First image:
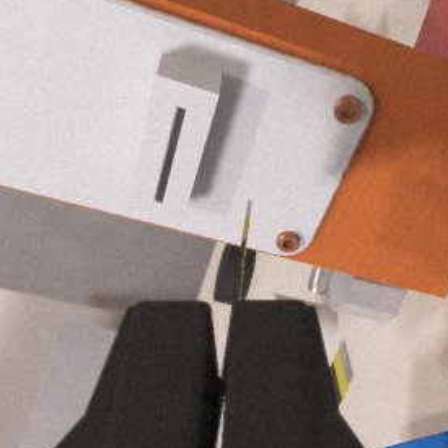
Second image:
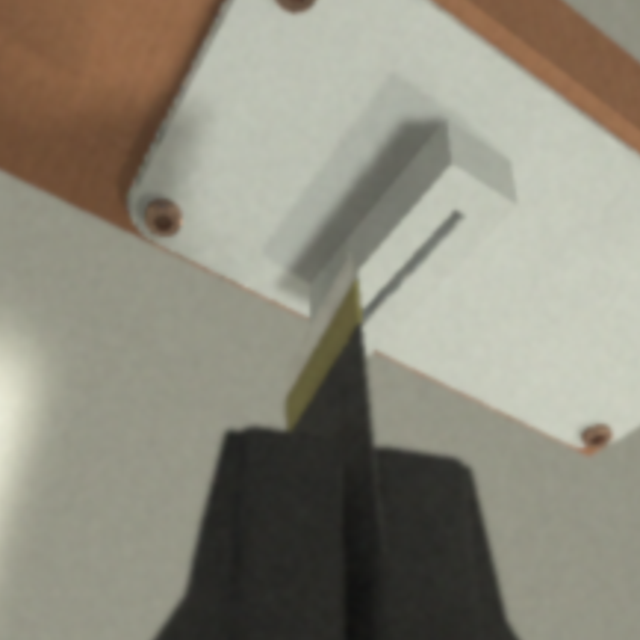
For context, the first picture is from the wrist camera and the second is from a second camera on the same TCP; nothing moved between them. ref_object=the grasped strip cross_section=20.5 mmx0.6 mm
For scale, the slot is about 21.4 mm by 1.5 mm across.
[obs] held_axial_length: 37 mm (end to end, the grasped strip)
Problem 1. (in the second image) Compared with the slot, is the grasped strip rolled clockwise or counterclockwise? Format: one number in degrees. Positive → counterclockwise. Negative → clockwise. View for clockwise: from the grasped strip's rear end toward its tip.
+11
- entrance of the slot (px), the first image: (169, 158)
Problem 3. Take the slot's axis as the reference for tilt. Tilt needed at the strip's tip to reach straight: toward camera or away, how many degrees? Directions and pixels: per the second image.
Away, 2°
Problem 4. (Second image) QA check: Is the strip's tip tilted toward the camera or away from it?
The tip is tilted 2° toward the camera.
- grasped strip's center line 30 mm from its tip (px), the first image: (222, 387)
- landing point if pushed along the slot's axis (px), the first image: (247, 186)
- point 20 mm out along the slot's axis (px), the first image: (154, 225)
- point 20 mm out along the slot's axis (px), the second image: (413, 382)
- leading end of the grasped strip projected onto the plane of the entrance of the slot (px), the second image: (316, 212)
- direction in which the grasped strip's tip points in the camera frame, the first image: [0.04, -0.68, 0.73]
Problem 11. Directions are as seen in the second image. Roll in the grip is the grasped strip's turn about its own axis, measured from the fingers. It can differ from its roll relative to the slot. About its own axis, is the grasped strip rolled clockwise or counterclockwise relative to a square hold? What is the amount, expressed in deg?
clockwise, 8°
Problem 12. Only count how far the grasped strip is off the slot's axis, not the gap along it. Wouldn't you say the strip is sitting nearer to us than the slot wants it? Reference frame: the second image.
Yes
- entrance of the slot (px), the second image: (405, 271)
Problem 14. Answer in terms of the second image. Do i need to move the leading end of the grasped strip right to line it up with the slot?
yes
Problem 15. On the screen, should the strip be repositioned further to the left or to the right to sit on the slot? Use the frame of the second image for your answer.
It should be repositioned further to the right.
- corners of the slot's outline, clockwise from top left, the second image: (454, 211), (463, 216), (363, 323), (354, 319)
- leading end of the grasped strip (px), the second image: (316, 319)
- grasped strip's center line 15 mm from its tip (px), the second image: (324, 422)
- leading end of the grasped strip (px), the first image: (244, 248)
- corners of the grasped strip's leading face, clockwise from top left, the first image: (247, 201), (251, 202), (241, 290), (237, 290)
